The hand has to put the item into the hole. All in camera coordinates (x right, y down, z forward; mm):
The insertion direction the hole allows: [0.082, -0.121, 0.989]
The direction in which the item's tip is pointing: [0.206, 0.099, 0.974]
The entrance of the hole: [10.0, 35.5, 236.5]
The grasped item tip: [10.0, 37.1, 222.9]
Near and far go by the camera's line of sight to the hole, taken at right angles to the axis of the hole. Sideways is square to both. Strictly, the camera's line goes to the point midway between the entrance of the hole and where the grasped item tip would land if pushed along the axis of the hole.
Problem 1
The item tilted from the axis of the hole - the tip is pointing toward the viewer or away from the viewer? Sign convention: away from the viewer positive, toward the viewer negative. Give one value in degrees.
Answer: 12
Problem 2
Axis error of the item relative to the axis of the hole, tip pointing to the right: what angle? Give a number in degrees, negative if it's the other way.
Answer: 9
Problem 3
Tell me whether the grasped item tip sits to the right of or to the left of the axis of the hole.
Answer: Right
